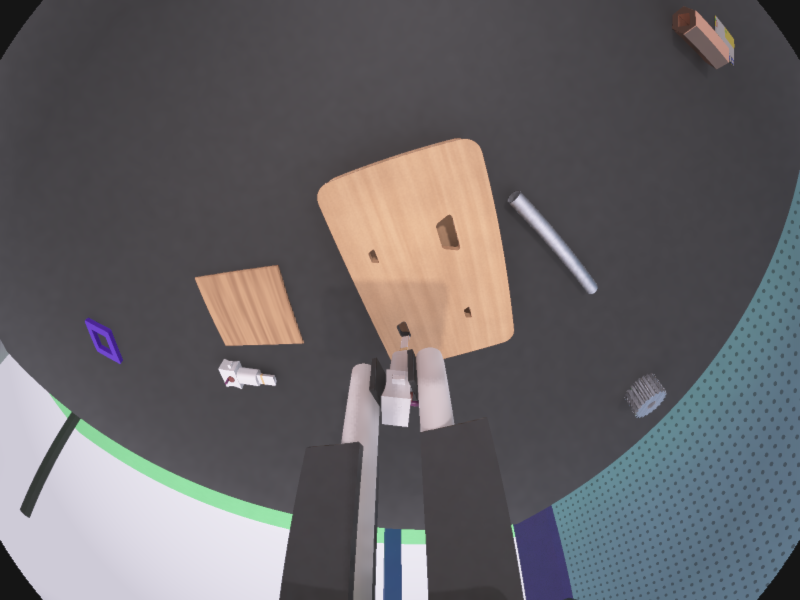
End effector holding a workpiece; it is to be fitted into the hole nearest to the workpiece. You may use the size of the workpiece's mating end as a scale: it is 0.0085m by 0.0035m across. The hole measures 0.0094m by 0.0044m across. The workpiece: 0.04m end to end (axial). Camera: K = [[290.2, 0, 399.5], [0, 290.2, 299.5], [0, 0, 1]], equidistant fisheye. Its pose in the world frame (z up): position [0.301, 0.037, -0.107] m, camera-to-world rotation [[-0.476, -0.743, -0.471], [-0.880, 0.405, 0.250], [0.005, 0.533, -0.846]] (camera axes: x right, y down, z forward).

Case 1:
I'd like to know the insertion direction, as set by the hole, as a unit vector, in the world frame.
[0.00, 0.00, -1.00]
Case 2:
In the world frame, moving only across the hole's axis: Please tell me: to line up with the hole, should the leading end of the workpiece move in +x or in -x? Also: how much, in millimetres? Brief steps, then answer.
Move right ≈ -0.7 mm, along [-0.45, -0.89, 0.00]
Move away from the camera ≈ -1.2 mm, along [-0.89, 0.45, 0.00]
x: -0.7 × -0.45 + -1.2 × -0.89 = 1.4 mm
=> 1.4 mm +x
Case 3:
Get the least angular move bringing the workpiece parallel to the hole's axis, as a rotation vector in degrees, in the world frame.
[6, -2, 0]
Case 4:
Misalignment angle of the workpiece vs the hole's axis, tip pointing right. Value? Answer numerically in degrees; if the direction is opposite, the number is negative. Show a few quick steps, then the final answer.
Tip at (405, 341)
30 mm back along its center line: (398, 392)
If it were straight, that would be at (406, 391)
The difference has a component of 8.5 px left
At about 2.59 px/mm, that's 8.5 / 2.59 = 3.3 mm
Its rear end leans asin(3.3 / 30) = 6° that way, so its tip points right
=> 6
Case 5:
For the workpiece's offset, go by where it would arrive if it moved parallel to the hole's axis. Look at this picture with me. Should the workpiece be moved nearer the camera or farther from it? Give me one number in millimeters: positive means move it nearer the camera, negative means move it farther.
+1.2 mm
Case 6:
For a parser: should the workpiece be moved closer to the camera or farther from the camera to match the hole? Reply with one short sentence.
It should be moved closer to the camera.
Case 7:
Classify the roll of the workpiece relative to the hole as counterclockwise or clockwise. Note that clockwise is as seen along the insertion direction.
clockwise
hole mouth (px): (403, 330)
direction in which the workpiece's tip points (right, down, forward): [0.10, -0.54, 0.83]
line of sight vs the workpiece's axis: 42 degrees
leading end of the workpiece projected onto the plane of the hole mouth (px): (405, 332)
